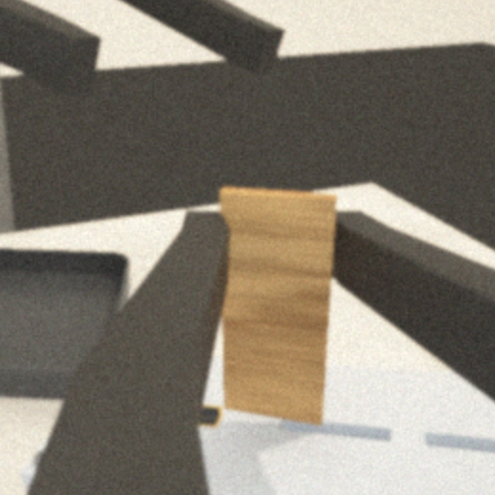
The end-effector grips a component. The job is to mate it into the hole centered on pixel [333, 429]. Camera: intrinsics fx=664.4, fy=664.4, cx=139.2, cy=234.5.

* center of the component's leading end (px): (272,414)
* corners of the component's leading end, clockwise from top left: (226,402), (323,418), (321,426), (223,409)
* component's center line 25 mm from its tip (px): (274,336)
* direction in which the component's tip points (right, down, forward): [0.07, 0.90, 0.42]
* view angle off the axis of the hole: 52°
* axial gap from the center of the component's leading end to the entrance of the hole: 3.3 mm
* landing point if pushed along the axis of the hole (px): (274,424)
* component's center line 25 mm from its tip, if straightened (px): (260,333)
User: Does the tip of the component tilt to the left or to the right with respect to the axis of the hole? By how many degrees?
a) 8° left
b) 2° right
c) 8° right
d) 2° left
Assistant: a
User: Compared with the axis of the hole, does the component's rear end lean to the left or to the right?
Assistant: right
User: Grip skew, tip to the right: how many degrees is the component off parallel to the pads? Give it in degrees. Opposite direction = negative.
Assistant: 4
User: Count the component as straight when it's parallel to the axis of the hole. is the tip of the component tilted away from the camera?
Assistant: yes
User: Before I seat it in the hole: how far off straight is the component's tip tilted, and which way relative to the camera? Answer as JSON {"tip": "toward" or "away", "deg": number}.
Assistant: {"tip": "away", "deg": 3}
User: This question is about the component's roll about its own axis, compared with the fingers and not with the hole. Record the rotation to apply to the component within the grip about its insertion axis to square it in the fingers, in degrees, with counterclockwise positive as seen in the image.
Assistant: +20°
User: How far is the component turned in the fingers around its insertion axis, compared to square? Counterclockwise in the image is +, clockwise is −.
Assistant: -20°
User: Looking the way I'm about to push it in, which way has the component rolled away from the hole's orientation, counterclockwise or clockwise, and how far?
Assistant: Counterclockwise, 4°.
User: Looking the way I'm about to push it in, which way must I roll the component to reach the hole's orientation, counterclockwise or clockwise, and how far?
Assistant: Clockwise, 4°.
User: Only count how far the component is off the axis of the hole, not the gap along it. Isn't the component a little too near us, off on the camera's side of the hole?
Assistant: No
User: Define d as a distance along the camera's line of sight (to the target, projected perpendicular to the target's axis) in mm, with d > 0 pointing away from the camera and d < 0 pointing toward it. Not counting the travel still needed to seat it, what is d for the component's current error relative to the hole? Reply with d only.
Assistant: 3.7
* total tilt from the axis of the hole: 8°
